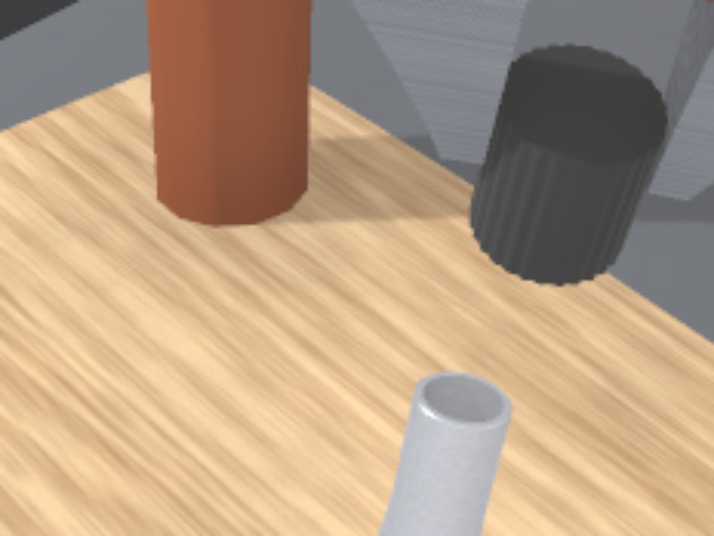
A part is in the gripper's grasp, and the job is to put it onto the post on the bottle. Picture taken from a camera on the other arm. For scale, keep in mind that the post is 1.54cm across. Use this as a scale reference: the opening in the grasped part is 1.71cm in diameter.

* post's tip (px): (463, 398)
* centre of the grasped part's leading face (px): (546, 224)
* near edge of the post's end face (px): (456, 425)
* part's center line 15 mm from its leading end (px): (568, 153)
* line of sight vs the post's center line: 58°
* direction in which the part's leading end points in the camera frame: [-0.17, 0.43, 0.89]
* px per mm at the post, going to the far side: 3.5
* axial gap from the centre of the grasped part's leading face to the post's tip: 30.9 mm
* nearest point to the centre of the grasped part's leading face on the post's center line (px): (506, 220)
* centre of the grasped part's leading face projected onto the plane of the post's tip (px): (501, 400)

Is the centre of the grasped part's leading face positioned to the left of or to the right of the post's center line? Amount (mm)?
5.7 mm right

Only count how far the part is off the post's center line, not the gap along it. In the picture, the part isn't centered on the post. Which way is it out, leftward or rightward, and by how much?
Rightward, 5.7 mm

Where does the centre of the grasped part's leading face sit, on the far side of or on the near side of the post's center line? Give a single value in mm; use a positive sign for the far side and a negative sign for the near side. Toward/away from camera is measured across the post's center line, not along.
2.1

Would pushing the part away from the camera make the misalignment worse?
Yes

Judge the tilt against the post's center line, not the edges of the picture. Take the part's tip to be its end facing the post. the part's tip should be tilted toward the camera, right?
yes

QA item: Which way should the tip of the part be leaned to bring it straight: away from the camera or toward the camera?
The tip should be leaned 23° toward the camera.
